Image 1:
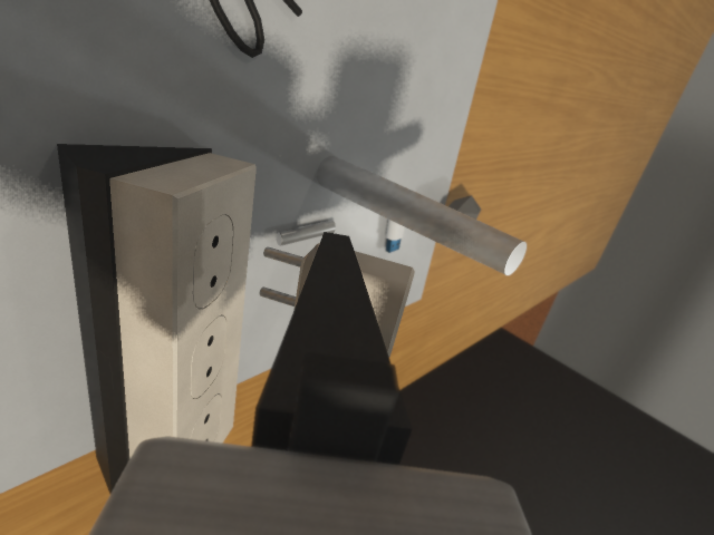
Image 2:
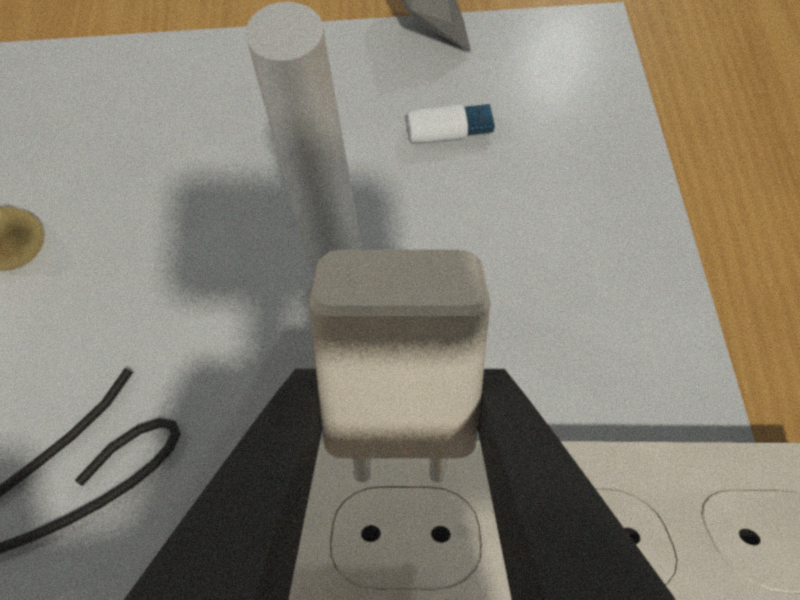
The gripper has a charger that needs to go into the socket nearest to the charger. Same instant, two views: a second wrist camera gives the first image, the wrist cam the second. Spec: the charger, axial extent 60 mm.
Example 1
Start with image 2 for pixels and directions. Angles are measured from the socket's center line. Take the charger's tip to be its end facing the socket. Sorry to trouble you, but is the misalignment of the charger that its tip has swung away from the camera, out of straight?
Yes

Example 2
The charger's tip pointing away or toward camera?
away
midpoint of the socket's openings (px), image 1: (214, 262)
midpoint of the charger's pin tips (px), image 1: (263, 271)
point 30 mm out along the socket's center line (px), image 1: (280, 280)
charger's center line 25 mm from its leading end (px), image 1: (319, 288)
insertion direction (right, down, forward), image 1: [-0.96, -0.27, 0.12]
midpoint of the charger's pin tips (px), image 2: (399, 476)
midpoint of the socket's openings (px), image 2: (405, 533)
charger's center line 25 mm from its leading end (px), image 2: (399, 405)
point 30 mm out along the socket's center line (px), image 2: (406, 455)
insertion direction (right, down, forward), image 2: [0.00, 0.84, 0.54]
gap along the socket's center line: 22 mm
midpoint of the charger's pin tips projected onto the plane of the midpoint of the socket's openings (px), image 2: (399, 532)
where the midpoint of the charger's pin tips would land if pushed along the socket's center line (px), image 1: (215, 258)
